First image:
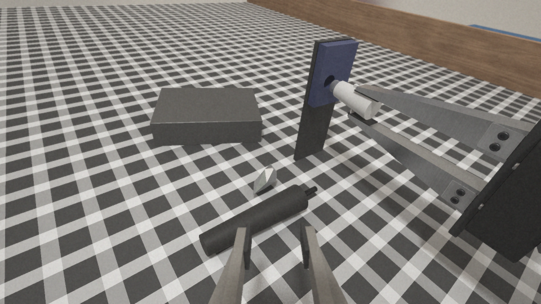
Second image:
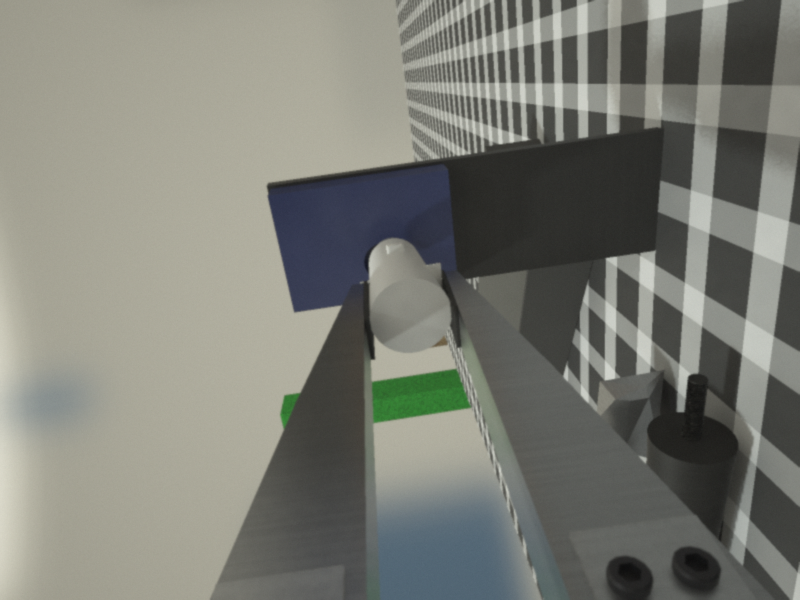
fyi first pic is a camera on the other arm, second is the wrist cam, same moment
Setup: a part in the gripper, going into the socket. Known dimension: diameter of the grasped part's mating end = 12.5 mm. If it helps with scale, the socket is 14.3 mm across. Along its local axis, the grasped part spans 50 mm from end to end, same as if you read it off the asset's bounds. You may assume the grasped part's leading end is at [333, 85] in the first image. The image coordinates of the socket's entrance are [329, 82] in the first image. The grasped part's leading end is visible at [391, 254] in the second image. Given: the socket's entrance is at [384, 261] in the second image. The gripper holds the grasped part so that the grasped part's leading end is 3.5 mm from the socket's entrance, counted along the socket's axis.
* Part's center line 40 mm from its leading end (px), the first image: [364, 103]
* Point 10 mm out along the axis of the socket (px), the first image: [336, 85]
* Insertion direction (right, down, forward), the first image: [-0.56, -0.55, 0.62]
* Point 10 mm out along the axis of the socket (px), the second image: [386, 272]
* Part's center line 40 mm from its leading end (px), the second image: [406, 301]
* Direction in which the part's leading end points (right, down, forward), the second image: [-0.12, -0.41, 0.90]
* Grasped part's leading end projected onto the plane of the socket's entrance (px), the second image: [391, 250]
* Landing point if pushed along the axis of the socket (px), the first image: [331, 84]
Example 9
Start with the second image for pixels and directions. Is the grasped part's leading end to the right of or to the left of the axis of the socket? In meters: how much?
Right, 0.0031 m
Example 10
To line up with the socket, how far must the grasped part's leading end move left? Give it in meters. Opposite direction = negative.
0.0031
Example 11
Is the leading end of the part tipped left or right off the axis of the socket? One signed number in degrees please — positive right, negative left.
-2
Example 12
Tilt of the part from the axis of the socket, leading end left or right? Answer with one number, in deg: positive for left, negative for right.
2
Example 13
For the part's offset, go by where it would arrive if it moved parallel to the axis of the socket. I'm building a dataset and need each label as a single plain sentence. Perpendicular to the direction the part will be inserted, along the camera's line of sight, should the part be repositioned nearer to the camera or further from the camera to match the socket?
It should be repositioned further from the camera.
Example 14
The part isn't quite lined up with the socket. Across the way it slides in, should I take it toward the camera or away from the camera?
away
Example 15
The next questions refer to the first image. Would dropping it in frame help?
No
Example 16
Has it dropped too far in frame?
Yes
